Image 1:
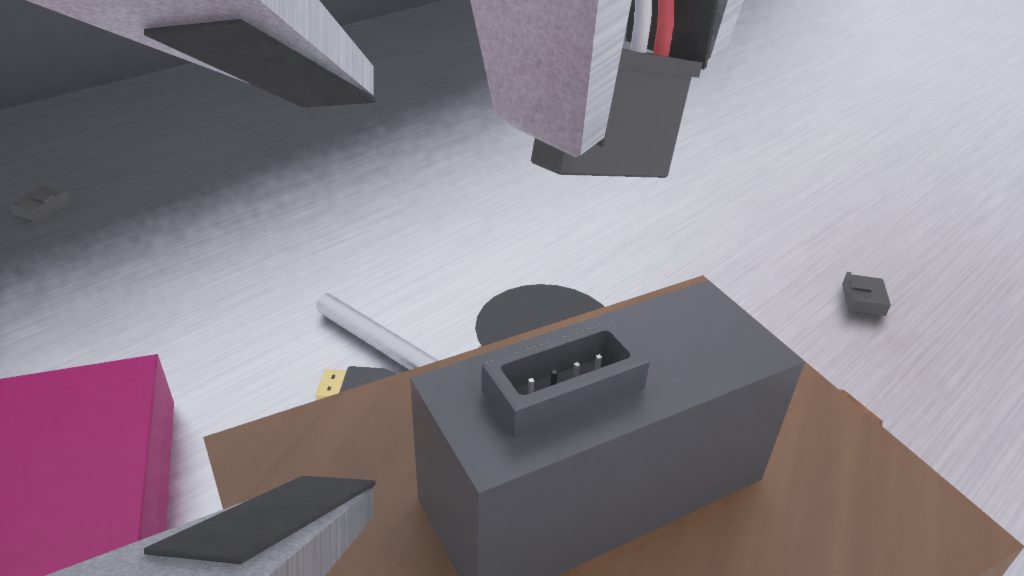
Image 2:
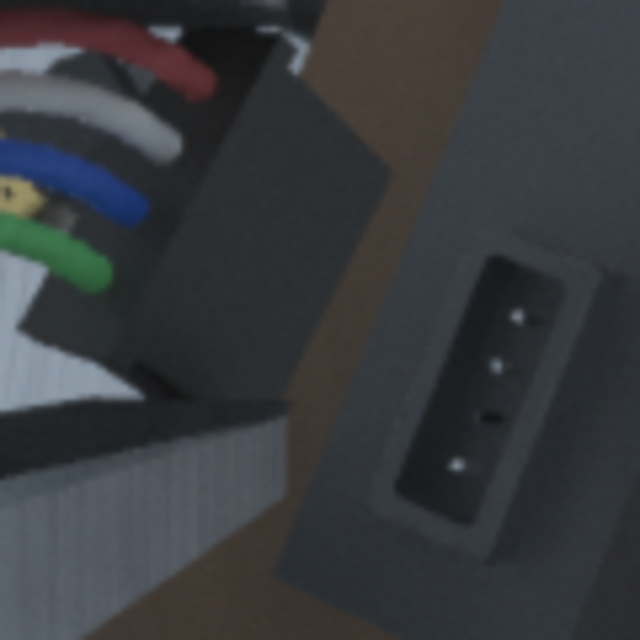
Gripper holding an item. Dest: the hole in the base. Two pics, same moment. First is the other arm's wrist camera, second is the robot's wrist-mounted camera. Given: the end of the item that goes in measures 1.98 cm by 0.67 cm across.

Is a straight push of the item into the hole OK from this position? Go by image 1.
Not yet. Swing the item's back end 5 degrees to the left and 19 degrees nearer to the camera, pivoting on its leading end. Twist it 5 degrees clockwise, as seen from its back end. Shift the item 1.9 mm to the left and 3.2 mm nearer to the camera. Then guide it straight in.
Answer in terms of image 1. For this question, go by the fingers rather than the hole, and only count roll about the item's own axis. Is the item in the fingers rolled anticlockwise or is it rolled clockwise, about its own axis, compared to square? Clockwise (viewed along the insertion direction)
clockwise
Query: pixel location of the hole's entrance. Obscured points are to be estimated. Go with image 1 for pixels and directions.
[566, 361]
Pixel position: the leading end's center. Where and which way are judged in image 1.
[601, 170]
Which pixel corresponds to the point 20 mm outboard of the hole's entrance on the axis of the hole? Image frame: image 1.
[577, 258]
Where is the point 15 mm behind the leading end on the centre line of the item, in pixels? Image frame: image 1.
[624, 56]
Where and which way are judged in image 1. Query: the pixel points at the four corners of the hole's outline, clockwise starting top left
[498, 366], [607, 329], [633, 356], [520, 396]
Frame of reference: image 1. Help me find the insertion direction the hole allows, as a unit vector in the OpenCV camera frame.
[-0.03, 0.79, 0.61]
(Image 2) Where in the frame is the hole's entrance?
[480, 389]
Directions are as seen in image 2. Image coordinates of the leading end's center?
[290, 296]
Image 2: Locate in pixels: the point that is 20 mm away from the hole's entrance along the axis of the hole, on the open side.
[372, 369]
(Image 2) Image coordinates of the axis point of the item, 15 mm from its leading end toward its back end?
[158, 186]
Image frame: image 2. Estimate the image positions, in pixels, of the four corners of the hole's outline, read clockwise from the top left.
[488, 250], [570, 284], [471, 530], [390, 493]
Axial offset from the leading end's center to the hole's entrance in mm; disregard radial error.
32.6 mm
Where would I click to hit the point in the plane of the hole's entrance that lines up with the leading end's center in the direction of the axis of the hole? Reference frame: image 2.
[480, 342]
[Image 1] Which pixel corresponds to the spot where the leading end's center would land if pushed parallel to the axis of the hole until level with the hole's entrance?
[579, 349]
